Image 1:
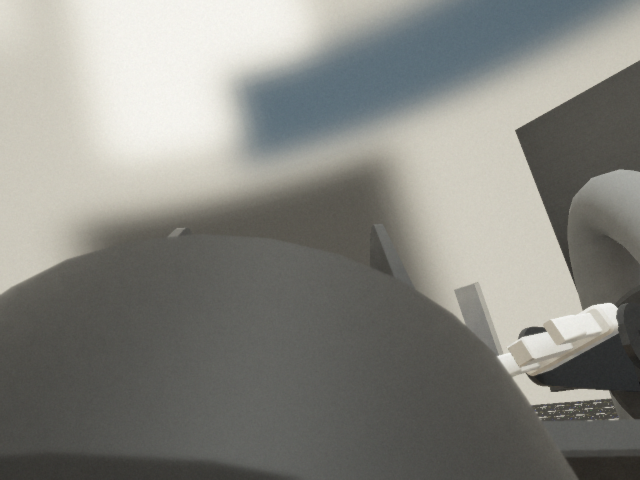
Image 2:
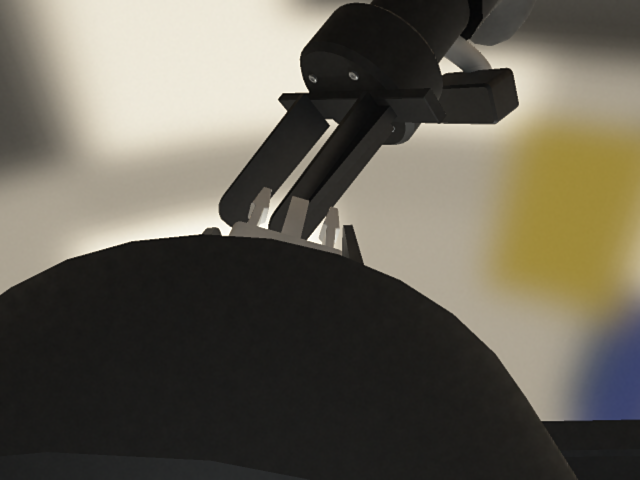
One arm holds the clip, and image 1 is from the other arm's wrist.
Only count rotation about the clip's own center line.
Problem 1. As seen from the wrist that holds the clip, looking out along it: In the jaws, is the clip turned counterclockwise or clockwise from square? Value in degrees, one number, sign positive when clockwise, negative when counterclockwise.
+17
